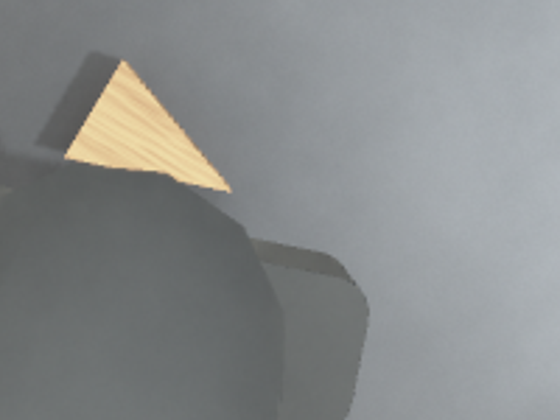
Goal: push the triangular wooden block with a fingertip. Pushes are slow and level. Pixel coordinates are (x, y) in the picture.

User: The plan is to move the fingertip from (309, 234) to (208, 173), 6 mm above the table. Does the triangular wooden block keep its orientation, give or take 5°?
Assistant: Yes.
